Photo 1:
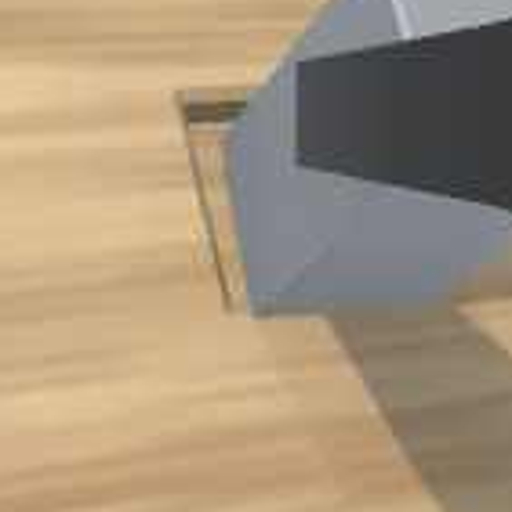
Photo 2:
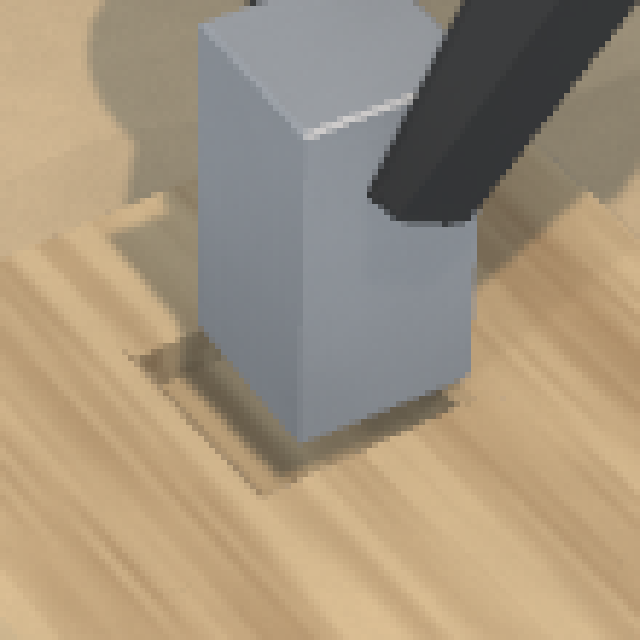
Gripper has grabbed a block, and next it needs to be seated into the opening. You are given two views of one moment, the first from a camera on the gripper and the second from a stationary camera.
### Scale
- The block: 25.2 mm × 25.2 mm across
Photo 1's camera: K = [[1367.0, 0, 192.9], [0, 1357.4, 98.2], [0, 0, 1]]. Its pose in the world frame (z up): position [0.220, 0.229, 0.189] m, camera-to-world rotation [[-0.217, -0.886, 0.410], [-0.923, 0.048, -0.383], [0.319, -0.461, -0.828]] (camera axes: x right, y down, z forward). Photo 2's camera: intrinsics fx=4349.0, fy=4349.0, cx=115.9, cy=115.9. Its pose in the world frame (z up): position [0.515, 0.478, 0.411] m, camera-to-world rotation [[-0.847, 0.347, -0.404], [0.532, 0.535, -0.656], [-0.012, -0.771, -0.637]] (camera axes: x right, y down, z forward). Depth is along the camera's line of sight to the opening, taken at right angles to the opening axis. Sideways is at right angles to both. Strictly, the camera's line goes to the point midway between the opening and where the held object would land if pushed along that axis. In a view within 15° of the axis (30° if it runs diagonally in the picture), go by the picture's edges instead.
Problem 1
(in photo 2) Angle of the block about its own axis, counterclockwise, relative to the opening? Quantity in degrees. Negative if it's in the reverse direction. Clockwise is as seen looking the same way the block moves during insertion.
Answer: -3
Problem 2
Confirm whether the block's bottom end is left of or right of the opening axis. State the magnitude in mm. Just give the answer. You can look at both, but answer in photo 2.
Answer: right, 5 mm
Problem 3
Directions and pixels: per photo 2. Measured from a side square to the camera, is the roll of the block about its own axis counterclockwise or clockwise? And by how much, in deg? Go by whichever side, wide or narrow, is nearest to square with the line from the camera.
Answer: counterclockwise, 32°
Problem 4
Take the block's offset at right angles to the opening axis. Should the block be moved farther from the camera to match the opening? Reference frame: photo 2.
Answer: No
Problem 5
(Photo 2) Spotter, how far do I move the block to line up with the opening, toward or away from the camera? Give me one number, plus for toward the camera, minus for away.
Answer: +3 mm
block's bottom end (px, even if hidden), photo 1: (320, 225)
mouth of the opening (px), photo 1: (309, 188)
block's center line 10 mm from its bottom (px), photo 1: (350, 196)
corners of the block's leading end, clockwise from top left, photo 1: (223, 147), (378, 145), (417, 304), (254, 314)
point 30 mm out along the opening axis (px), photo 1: (407, 86)
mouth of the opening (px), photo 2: (296, 372)
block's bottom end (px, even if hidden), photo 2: (333, 354)
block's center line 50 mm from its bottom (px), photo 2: (341, 50)
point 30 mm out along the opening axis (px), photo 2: (299, 193)
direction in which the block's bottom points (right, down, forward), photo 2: [0.01, 0.77, 0.64]
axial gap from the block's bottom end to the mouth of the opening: 0 mm
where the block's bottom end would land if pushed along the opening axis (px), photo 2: (333, 355)
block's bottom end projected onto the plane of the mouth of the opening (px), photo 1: (319, 226)
